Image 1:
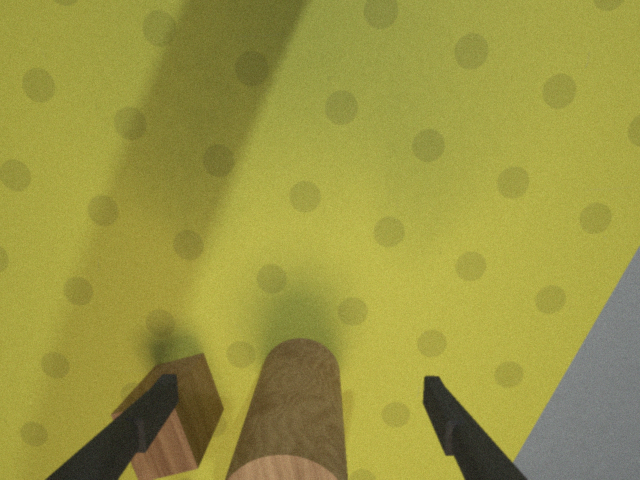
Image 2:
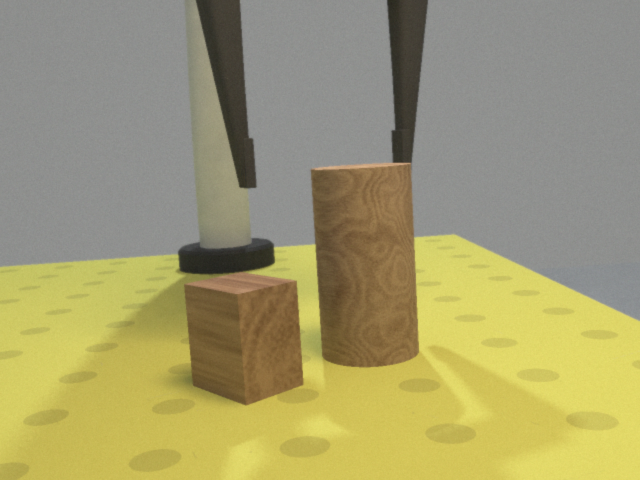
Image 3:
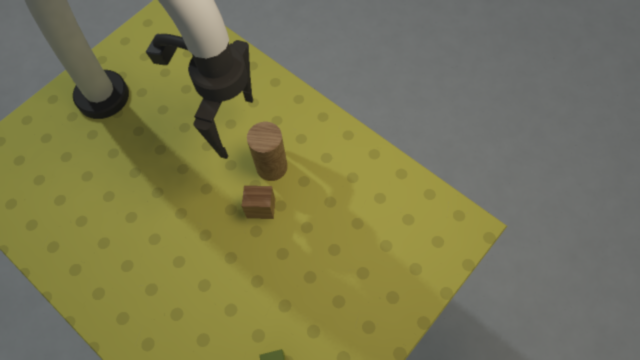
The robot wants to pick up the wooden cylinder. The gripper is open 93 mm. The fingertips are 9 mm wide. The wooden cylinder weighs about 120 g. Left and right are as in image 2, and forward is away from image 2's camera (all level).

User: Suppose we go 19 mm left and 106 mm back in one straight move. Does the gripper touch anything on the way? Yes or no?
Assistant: Yes
